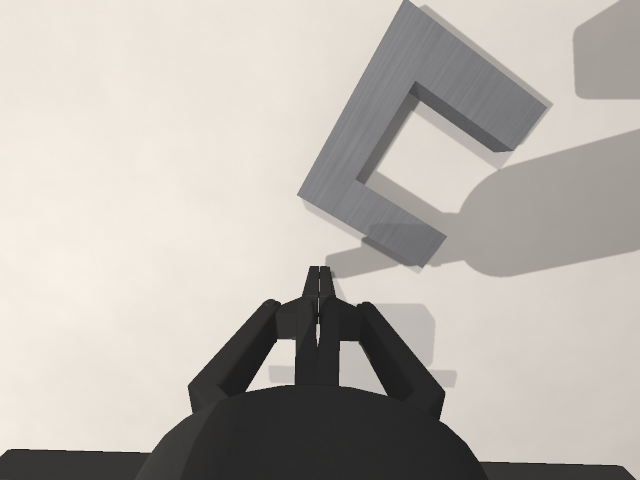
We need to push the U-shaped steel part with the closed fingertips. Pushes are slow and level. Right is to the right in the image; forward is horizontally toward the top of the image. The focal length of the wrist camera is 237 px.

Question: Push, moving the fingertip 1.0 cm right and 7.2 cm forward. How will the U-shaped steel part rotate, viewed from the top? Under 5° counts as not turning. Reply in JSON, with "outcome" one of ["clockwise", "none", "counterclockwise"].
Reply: {"outcome": "clockwise"}

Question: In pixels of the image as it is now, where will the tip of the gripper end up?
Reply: (338, 154)

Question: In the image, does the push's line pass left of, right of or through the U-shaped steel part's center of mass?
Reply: Left of it

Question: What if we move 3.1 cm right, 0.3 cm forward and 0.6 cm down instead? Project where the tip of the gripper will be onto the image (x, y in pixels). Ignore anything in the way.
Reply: (367, 270)

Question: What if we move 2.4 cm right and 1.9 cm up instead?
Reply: (361, 293)
